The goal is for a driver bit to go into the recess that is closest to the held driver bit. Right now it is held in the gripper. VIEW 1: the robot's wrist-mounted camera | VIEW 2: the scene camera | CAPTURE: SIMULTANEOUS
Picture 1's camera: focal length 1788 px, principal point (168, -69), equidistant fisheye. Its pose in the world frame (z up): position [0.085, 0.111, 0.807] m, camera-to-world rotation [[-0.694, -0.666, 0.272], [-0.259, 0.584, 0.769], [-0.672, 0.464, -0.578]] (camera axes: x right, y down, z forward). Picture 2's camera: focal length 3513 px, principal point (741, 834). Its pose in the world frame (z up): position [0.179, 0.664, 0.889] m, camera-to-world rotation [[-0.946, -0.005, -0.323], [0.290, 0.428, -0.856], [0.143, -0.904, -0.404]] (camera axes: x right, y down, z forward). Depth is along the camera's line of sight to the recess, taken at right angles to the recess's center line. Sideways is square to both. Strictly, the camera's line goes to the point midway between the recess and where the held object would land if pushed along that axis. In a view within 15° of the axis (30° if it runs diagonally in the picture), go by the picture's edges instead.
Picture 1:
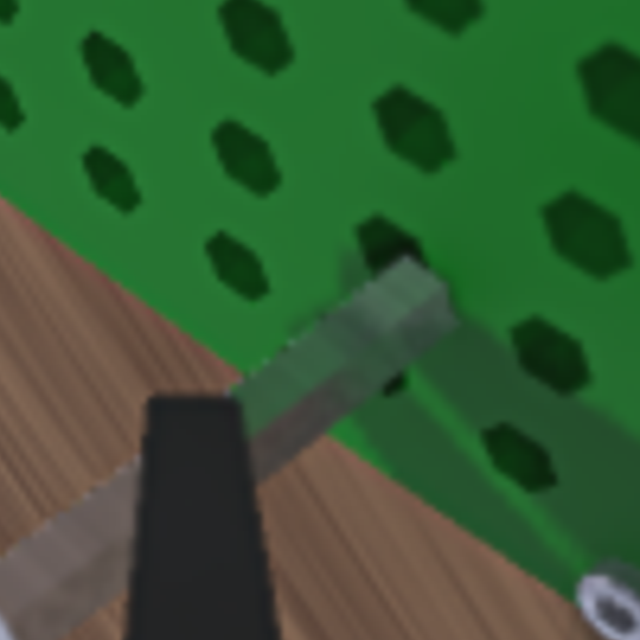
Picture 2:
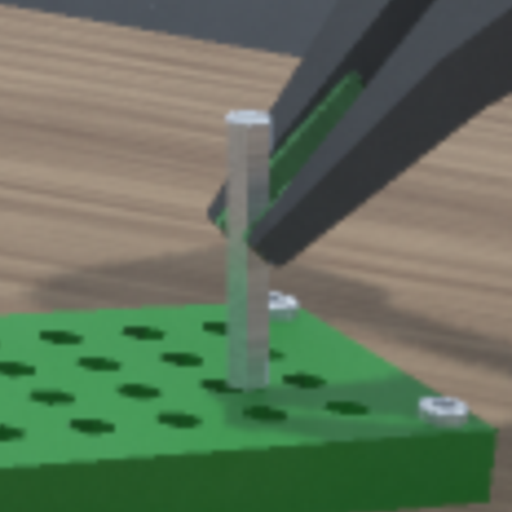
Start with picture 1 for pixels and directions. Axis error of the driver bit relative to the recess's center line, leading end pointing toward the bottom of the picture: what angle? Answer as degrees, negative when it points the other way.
5
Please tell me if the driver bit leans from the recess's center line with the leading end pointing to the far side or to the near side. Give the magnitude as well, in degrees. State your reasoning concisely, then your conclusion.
Leading end at (422, 294)
30 mm back along its center line: (78, 561)
If it were straight, that would be at (106, 592)
The difference has a component of 1.0 px to the far side
At about 6.03 px/mm, that's 1.0 / 6.03 = 0.2 mm
Its tail end leans asin(0.2 / 30) = 0° that way
Answer: 0°
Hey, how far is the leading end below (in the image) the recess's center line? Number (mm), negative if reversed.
3.3
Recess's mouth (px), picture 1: (392, 254)
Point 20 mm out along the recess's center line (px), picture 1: (189, 441)
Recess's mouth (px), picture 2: (222, 386)
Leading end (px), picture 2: (247, 385)
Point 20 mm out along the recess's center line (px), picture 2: (235, 243)
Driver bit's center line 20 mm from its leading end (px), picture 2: (248, 242)
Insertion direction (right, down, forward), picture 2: [-0.14, 0.90, 0.40]
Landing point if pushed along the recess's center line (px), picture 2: (247, 388)
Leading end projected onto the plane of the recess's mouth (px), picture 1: (426, 291)
